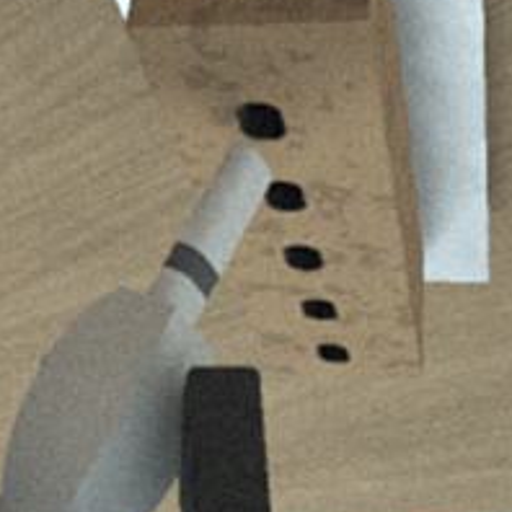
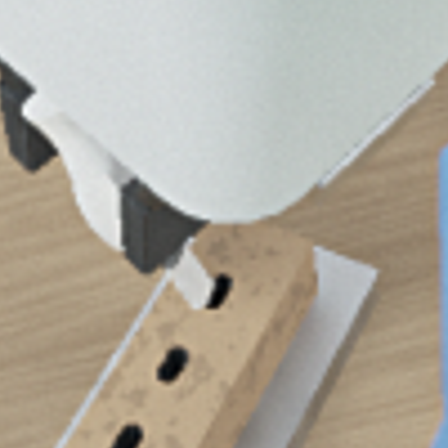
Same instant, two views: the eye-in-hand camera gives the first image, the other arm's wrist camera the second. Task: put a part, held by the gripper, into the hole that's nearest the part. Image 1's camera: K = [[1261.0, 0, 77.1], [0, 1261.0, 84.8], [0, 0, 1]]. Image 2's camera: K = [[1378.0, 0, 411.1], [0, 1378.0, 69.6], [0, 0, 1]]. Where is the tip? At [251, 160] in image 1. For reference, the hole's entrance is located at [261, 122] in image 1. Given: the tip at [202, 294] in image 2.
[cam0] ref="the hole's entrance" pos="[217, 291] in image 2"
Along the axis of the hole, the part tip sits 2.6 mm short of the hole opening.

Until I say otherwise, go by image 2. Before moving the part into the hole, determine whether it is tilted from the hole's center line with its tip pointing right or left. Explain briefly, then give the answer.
Tip at [202, 294]
30 mm back along its center line: [124, 188]
If it were straight, that would be at [180, 205]
The difference has a component of 51.0 px left
At about 6.19 px/mm, that's 51.0 / 6.19 = 8.2 mm
Its tail end leans asin(8.2 / 30) = 16° that way, so its tip points right
Final answer: Right
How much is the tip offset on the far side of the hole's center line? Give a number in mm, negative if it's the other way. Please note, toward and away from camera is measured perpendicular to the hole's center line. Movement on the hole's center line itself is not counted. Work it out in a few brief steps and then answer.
Image 2: tip at [202, 294], hole at [217, 291]
Image 1: tip at [251, 160], hole at [261, 122]
Let g be the gap along the axis, d the offset away from image 2's camera, and s the offset to the right in image 2
s ≈ -2.7 mm
In image 2 it looks 0.1 mm out along the axis: 0.5 g + 0.87 d + 0.01 s = 0.1
In image 1 it looks 3.8 mm out along the axis: 0.87 g - 0.3 d - 0.39 s = 3.8
Solving: g = 2.7 mm, d = -1.4 mm
Final answer: -1.4
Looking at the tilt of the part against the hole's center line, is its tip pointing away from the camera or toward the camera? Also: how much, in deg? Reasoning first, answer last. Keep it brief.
Tip at [202, 294]
30 mm back along its center line: [124, 188]
If it were straight, that would be at [180, 205]
The difference has a component of 37.4 px away from the camera
At about 5.02 px/mm, that's 37.4 / 5.02 = 7.5 mm
Its tail end leans asin(7.5 / 30) = 14° that way, so its tip points toward the camera
Final answer: Toward, 14 deg
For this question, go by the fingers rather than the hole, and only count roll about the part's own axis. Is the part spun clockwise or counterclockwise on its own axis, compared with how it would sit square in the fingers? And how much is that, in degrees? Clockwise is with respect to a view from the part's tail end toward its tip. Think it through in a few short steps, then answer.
Across its tip, its midline runs from [196, 309] to [207, 280]
Square in the fingers, that would run from [189, 307] to [214, 282]
So it's rolled about 30° counterclockwise
Final answer: Counterclockwise, 30 deg
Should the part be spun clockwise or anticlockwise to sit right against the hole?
clockwise
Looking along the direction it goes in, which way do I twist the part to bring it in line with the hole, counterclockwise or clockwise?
Twist it 12° clockwise.
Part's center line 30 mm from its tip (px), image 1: [101, 437]
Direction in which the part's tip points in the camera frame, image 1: [0.49, -0.79, 0.36]
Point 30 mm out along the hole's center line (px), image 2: [196, 203]
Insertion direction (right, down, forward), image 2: [0.00, 0.62, 0.79]
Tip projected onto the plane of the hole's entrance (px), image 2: [204, 302]
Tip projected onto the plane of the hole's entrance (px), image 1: [253, 136]
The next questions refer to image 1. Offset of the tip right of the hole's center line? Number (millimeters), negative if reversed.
-0.6
